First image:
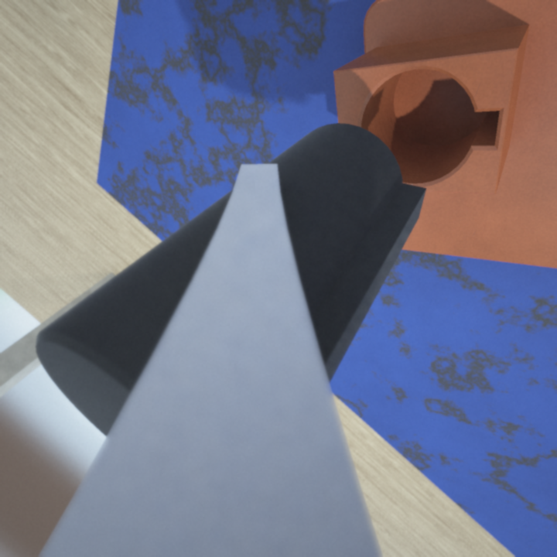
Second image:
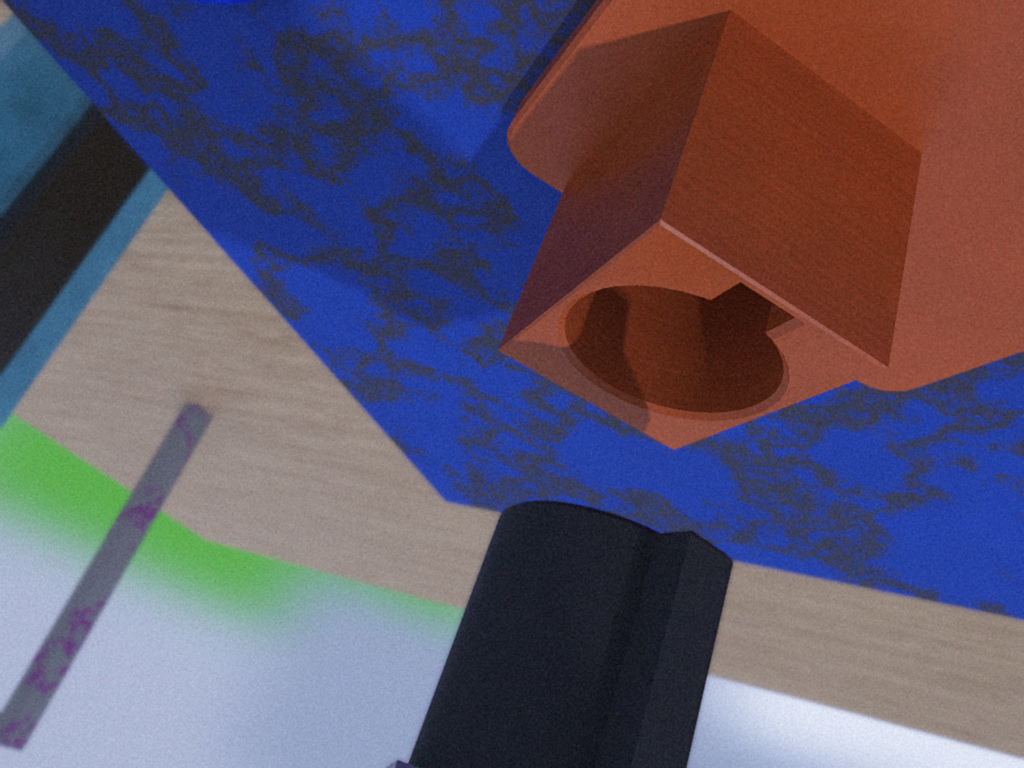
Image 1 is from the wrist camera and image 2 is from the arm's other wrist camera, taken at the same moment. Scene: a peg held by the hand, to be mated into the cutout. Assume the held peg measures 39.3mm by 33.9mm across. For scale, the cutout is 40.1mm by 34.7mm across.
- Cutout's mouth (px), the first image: [413, 132]
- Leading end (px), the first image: [344, 183]
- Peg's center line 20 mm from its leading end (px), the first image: [313, 216]
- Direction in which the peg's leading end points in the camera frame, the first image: [0.50, -0.58, 0.65]
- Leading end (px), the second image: [603, 548]
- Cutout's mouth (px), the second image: [668, 359]
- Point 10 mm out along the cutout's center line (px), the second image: [652, 413]
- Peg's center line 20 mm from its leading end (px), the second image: [565, 675]
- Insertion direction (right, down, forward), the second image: [0.33, -0.83, 0.44]
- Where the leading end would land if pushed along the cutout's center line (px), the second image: [650, 395]
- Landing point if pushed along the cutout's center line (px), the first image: [376, 148]

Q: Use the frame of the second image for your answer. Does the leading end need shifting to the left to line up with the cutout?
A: No

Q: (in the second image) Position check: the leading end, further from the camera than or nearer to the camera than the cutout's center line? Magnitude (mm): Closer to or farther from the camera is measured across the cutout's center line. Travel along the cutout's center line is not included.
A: 13 mm further

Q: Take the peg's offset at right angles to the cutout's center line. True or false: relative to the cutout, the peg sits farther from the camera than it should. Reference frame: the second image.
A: True

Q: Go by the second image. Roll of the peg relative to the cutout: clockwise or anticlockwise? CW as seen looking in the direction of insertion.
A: Clockwise

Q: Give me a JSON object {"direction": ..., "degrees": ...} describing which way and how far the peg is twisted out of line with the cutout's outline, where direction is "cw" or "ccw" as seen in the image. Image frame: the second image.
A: {"direction": "cw", "degrees": 11}
